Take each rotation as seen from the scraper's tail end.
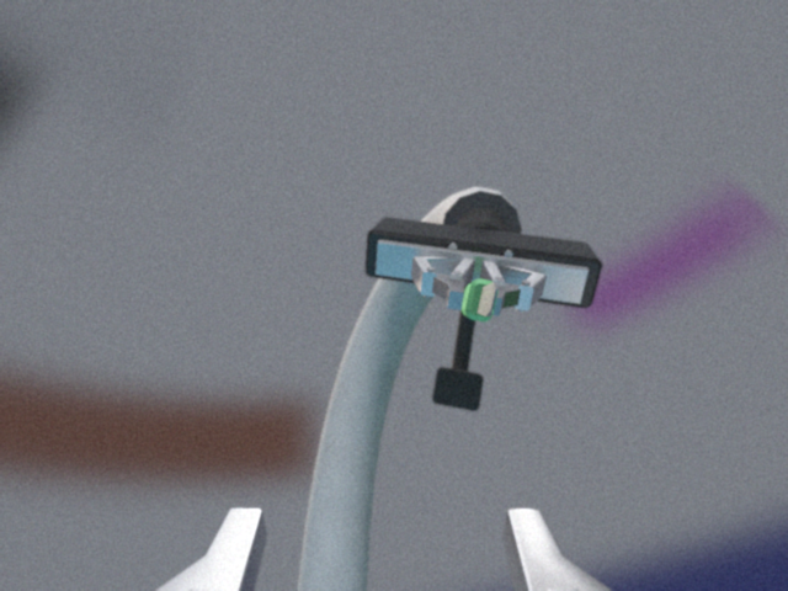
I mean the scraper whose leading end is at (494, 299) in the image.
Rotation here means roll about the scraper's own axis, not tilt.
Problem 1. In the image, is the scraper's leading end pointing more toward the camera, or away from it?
Toward

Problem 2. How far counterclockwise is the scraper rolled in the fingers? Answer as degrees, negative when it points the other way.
4

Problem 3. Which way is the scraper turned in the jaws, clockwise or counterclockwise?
Counterclockwise
